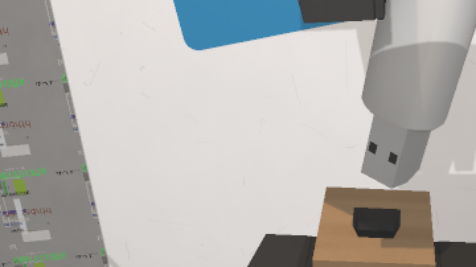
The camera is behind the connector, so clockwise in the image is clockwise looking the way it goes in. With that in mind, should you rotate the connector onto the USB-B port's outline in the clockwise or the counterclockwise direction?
Rotate it in the counterclockwise direction.

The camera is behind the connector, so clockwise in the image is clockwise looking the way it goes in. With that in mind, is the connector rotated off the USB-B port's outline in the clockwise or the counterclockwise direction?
It's rotated off in the clockwise direction.

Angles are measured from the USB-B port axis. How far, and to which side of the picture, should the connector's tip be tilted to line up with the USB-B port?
9° to the right

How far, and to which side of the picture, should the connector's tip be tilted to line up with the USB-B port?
9° to the right

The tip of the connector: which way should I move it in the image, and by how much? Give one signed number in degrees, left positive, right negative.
-9°

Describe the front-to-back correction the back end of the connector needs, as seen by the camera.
Leaning away from the camera

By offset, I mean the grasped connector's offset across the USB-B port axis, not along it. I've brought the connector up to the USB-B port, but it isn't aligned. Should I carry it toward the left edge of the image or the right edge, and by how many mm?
The left edge, 1.3 mm

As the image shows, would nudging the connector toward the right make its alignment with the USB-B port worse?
Yes

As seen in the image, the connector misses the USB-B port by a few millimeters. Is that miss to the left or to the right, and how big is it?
To the right, 1.3 mm

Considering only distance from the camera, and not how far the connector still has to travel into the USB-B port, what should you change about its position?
Move it farther from the camera

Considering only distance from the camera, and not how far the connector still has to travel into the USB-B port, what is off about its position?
It is too close to the camera

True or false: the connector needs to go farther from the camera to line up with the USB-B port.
True
